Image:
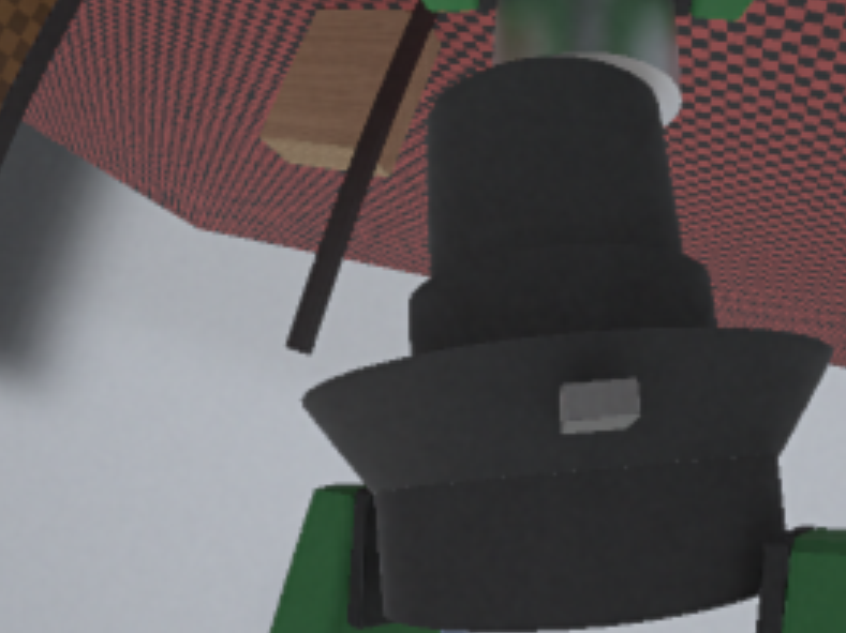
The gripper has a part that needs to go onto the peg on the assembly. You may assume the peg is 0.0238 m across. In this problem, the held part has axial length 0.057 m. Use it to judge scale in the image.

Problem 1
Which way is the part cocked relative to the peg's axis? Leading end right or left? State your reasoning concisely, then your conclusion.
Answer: Leading end at [543, 122]
50 mm back along its center line: [581, 535]
If it were straight, that would be at [533, 536]
The difference has a component of 48.1 px right
At about 9.12 px/mm, that's 48.1 / 9.12 = 5.3 mm
Its tail end leans asin(5.3 / 50) = 6° that way, so its leading end points left
So: Left

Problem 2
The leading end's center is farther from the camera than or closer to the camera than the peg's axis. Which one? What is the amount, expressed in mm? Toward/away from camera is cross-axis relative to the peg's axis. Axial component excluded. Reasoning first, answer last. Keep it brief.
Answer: Leading end at [543, 122], peg at [585, 104]
Gap along the axis ≈ 1.8 mm
Pushed straight on, it lands at [543, 110]
Its miss has a component of 6.8 px farther from the camera
Scale that way ≈ 3.83 px/mm
Offset = 6.8 / 3.83 = 1.8 mm
So: 1.8 mm farther

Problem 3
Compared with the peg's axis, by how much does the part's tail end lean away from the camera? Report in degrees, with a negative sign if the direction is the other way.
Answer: -3
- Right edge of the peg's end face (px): [680, 107]
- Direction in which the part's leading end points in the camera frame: [-0.09, -0.96, 0.25]
